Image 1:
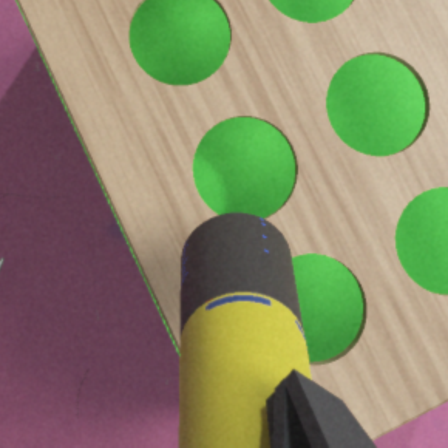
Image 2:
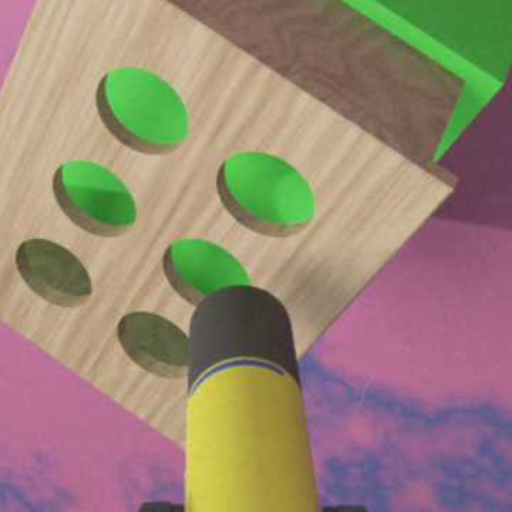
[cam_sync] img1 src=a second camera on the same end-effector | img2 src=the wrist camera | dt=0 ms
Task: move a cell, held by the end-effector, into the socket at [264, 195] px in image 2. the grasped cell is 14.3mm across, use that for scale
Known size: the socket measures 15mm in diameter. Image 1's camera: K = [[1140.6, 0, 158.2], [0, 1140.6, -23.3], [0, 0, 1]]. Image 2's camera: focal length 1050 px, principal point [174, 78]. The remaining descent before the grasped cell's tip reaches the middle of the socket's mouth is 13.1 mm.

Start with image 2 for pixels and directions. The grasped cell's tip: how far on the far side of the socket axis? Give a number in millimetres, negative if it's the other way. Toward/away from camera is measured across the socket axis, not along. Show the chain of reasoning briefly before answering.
Tip at [240, 329], socket at [264, 195]
Gap along the axis ≈ 13.1 mm
Pushed straight in, it lands at [272, 269]
Its miss has a component of 59.9 px further from the camera
Scale that way ≈ 4.91 px/mm
Offset = 59.9 / 4.91 = 12.2 mm
=> 12.2

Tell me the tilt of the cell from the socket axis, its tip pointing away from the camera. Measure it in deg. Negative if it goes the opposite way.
24

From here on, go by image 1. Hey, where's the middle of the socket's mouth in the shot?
[313, 308]

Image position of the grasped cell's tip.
[236, 260]

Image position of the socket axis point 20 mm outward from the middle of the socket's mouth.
[337, 325]

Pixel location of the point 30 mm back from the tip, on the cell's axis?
[247, 414]

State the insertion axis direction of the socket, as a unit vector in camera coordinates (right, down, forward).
[-0.01, 0.19, 0.98]

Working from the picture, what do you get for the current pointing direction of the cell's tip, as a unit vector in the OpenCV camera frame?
[0.02, -0.30, 0.95]

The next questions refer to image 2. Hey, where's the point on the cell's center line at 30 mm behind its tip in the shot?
[249, 469]

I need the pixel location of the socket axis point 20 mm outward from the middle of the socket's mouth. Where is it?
[209, 286]

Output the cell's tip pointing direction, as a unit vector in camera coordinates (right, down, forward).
[0.02, -0.30, 0.95]

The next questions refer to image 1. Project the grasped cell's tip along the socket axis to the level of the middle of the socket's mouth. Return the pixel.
[228, 255]
